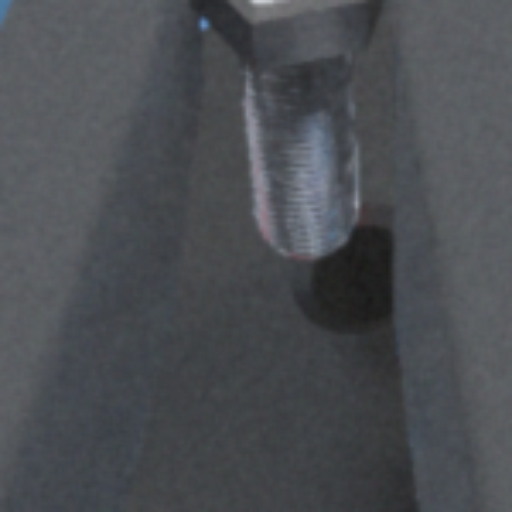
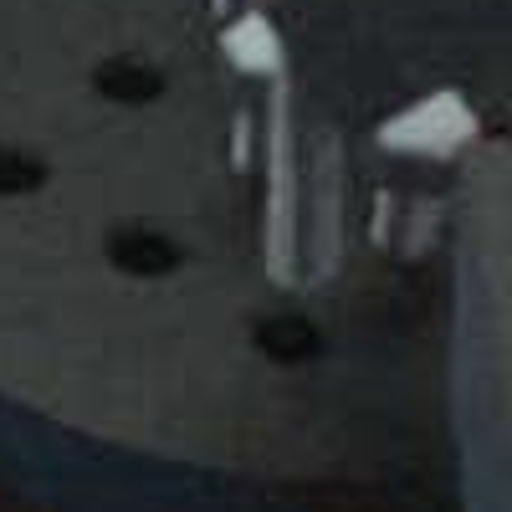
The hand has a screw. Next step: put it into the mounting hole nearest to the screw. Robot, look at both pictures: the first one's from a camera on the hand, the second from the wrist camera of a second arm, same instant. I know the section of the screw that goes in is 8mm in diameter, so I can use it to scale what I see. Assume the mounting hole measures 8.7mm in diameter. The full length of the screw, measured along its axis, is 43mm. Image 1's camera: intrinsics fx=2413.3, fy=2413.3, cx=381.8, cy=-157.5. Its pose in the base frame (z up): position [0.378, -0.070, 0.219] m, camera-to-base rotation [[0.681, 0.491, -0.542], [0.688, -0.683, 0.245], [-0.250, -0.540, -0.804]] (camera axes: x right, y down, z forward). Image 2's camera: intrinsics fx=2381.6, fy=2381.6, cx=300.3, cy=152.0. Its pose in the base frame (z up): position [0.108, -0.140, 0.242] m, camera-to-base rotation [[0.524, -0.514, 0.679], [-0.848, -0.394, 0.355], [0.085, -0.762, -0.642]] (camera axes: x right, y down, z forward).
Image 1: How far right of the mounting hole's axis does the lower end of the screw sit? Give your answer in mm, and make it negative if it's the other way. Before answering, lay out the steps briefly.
Tip at [306, 214], mounting hole at [357, 267]
Gap along the axis ≈ 10.7 mm
Pushed straight in, it lands at [343, 269]
Its miss has a component of 14.7 px left
Scale that way ≈ 12.02 px/mm
Offset = 14.7 / 12.02 = 1.2 mm
So: -1.2
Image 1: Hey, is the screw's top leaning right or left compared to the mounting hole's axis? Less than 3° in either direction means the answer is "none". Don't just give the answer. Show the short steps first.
Tip at [306, 214]
30 mm back along its center line: [294, 24]
If it were straight, that would be at [183, 28]
The difference has a component of 107.9 px right
At about 14.37 px/mm, that's 107.9 / 14.37 = 7.5 mm
Its top leans asin(7.5 / 30) = 14° that way, so its tip points left
So: Right
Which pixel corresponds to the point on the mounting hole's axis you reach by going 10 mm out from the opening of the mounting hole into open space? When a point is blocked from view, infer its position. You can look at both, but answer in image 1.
[324, 216]
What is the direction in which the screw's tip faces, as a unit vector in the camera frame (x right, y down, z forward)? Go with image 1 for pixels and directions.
[0.00, 0.55, 0.83]
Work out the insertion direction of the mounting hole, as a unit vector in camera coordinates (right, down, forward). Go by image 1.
[0.25, 0.54, 0.80]
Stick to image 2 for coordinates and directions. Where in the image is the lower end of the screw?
[301, 271]
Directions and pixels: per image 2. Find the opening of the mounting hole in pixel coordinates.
[291, 331]
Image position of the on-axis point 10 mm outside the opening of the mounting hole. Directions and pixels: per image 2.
[298, 269]
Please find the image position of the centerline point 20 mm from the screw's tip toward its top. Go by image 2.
[307, 114]
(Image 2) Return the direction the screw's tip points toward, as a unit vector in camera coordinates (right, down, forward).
[-0.03, 0.90, 0.44]
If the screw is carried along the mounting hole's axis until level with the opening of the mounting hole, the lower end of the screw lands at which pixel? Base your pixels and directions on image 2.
[294, 338]
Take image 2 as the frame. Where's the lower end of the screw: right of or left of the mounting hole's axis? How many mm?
Right, 0.4 mm
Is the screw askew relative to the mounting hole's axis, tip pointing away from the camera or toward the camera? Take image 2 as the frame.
Toward
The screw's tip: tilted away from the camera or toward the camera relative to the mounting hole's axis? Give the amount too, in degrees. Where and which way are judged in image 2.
Toward, 14°
